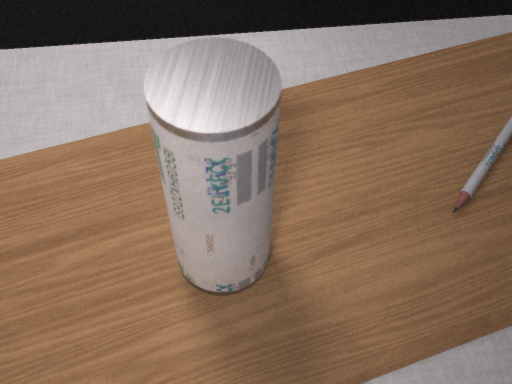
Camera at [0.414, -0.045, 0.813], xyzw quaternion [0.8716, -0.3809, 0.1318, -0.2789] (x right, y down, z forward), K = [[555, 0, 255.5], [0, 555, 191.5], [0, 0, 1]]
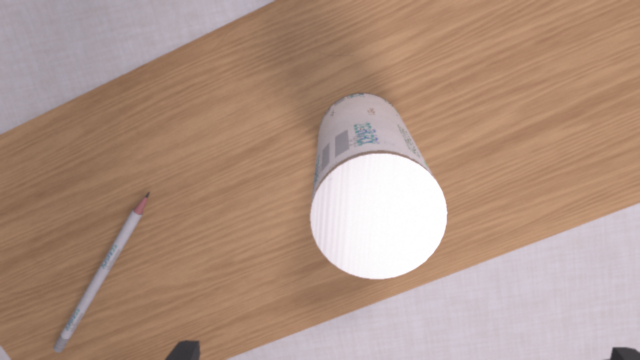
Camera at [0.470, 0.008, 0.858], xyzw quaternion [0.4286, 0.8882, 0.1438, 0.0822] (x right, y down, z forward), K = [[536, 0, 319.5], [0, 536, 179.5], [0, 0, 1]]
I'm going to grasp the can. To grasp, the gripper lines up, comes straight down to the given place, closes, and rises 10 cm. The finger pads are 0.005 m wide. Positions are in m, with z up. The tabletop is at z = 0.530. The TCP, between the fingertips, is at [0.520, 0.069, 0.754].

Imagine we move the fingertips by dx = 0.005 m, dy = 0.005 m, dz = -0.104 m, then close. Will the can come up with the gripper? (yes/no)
yes

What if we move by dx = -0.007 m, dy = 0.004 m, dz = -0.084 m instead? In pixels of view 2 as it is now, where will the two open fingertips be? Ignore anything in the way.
[270, 201] and [521, 203]

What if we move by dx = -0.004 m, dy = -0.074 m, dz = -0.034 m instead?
[5, 105] and [363, 108]
